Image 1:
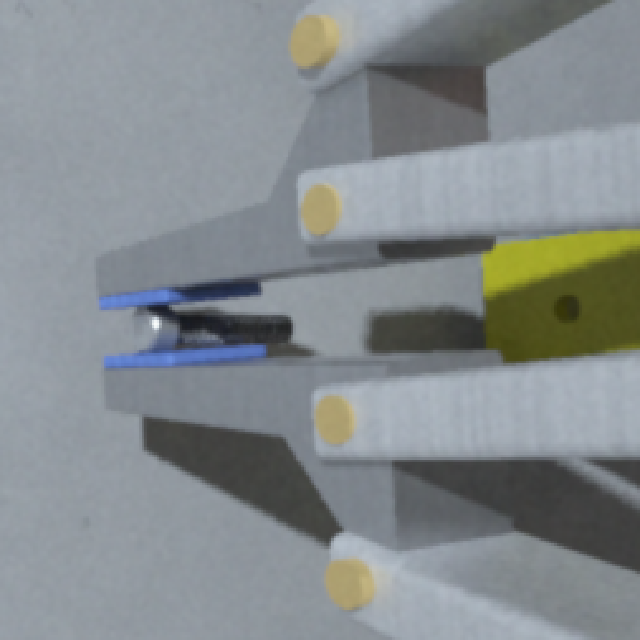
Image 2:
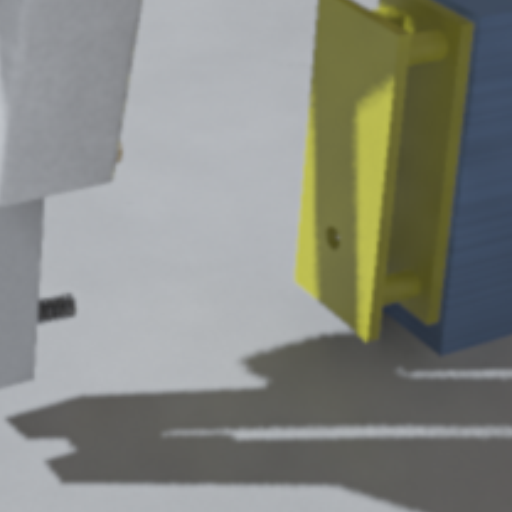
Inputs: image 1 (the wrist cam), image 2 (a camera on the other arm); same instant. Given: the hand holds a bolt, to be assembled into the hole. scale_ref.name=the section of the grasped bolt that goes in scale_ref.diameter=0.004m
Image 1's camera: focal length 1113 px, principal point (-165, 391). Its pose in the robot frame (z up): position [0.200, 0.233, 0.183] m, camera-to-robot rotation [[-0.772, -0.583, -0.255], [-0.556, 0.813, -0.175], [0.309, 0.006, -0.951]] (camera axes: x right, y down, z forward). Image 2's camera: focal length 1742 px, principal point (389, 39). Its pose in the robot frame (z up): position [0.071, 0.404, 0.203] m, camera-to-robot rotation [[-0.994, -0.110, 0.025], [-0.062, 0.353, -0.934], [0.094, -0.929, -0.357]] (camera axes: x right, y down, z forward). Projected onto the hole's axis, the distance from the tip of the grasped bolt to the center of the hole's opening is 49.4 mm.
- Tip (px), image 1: (284, 329)
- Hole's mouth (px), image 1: (567, 308)
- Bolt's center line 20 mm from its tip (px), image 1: (151, 328)
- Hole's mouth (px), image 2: (332, 238)
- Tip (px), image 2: (72, 305)
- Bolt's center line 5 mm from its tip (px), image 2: (42, 311)
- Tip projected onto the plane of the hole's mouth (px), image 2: (335, 241)
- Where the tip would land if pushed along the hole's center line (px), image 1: (566, 315)
